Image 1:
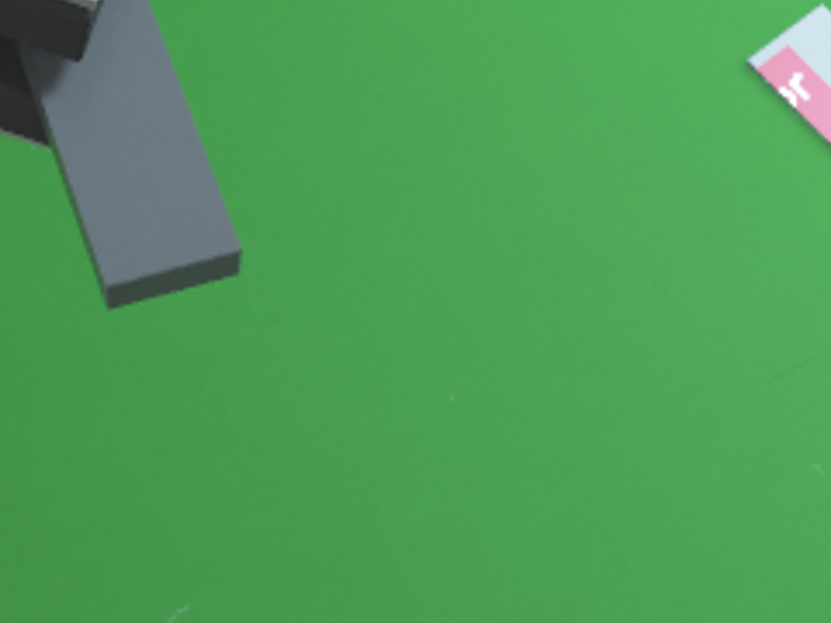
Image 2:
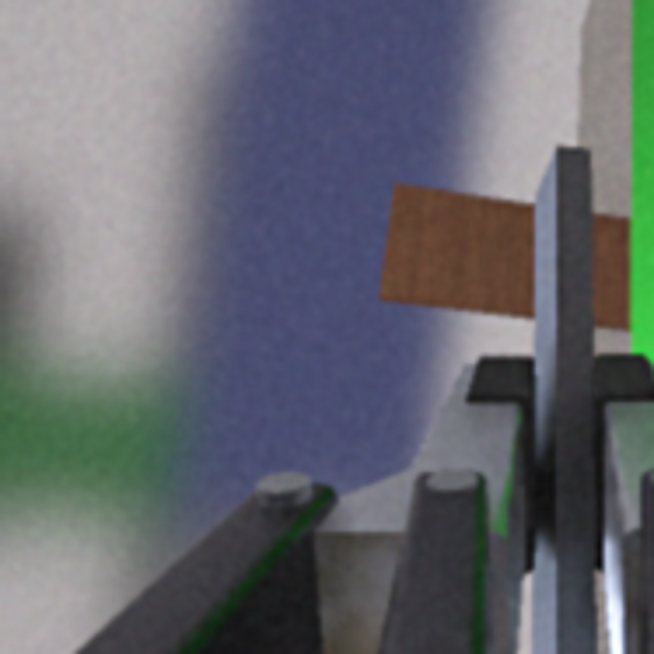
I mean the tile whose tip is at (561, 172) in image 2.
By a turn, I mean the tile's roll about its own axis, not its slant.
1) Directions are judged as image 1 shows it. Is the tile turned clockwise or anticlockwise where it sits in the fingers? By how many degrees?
Anticlockwise, 12 degrees
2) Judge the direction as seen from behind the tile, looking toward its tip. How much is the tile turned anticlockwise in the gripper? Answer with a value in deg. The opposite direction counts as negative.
-12
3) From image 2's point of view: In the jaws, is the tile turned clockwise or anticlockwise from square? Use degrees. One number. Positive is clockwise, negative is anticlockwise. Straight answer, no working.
+12
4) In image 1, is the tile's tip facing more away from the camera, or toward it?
Toward
